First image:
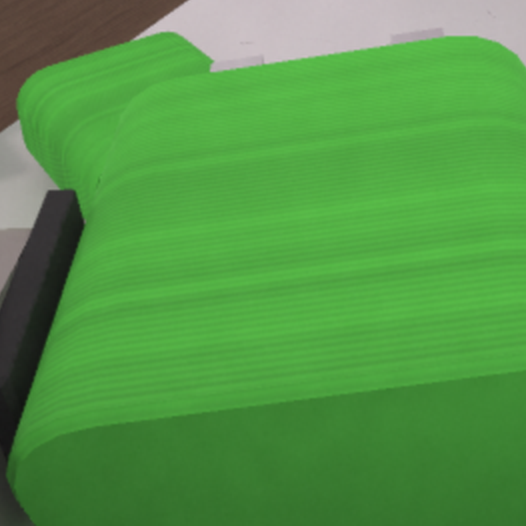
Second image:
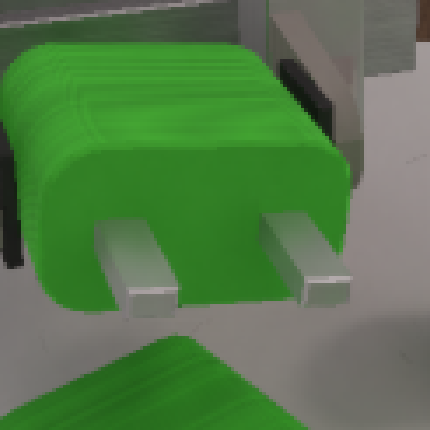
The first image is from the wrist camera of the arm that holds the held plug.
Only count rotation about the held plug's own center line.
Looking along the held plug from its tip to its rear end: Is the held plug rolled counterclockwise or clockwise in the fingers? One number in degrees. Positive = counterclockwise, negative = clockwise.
-8

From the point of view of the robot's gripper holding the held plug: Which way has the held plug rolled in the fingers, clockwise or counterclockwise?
Counterclockwise

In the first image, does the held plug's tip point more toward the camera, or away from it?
Away

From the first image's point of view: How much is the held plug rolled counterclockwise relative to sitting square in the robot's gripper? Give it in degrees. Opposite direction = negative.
8
